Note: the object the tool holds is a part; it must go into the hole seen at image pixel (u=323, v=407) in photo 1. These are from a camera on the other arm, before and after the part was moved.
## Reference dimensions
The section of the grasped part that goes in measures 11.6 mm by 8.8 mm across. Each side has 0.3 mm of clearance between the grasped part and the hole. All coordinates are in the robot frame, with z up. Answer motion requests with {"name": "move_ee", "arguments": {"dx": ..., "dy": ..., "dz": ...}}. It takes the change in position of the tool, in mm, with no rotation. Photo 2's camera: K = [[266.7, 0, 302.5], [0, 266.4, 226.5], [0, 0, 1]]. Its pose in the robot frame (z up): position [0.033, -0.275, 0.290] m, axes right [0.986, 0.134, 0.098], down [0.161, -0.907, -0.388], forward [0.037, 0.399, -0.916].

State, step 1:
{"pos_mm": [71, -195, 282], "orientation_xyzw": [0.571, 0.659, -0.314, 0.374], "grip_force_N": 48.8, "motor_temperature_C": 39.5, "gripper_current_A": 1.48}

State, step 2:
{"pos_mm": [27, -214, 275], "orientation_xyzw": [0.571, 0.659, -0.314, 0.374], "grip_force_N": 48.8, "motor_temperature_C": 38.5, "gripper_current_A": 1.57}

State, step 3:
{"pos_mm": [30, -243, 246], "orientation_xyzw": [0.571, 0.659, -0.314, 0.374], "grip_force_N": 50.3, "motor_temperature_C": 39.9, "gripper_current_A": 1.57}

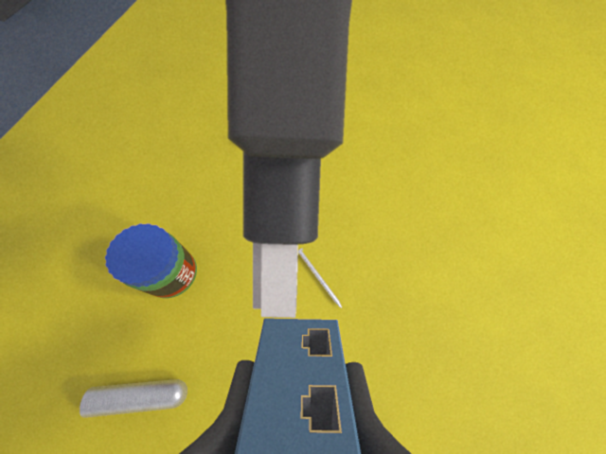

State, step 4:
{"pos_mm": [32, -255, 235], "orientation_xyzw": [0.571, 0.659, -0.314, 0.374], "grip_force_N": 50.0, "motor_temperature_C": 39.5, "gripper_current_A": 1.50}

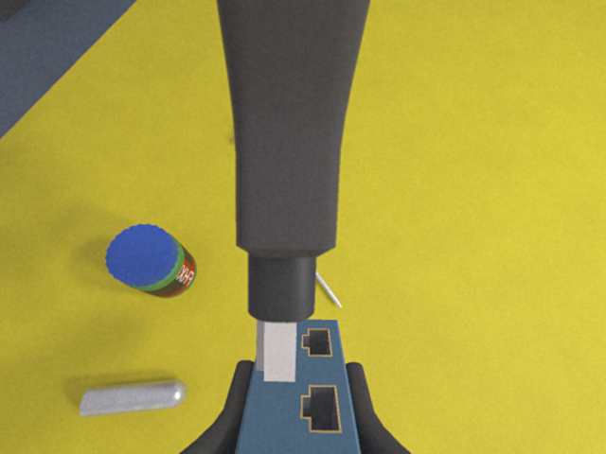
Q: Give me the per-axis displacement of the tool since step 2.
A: [5, -41, -40]

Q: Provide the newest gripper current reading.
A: 1.50 A

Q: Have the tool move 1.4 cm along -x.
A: {"name": "move_ee", "arguments": {"dx": -14, "dy": 0, "dz": 0}}
